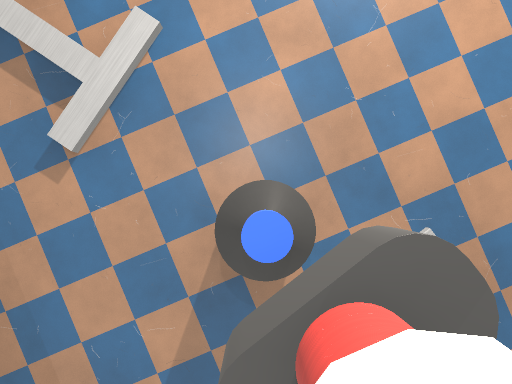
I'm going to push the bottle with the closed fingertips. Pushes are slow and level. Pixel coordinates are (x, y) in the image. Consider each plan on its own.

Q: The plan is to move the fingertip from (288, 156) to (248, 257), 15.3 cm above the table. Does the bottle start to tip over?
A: Yes

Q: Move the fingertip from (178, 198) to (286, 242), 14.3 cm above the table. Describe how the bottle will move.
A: It starts to tip over.
